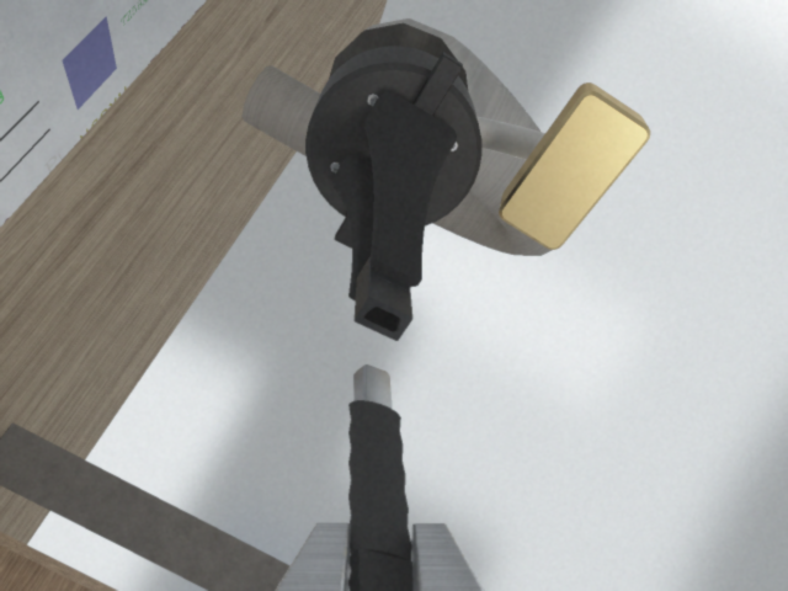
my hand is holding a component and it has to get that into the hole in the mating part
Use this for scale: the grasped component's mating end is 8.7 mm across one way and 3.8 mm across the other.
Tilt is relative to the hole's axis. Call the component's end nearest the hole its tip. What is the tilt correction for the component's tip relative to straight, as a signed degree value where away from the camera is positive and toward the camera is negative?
+7.6°
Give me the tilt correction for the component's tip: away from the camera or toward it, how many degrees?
Away from the camera, 7.6°
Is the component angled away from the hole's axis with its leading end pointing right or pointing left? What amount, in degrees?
2.2 degrees left
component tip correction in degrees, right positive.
2.2
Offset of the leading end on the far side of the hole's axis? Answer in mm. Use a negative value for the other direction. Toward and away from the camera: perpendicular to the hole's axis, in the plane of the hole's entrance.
-2.2
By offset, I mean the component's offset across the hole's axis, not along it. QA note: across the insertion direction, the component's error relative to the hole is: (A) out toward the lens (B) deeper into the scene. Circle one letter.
A
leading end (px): [373, 372]
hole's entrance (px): [383, 319]
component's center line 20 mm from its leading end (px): [376, 441]
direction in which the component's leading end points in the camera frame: [-0.06, -0.61, 0.79]
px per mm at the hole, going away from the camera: 3.1
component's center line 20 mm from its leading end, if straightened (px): [372, 432]
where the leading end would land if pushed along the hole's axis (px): [374, 312]
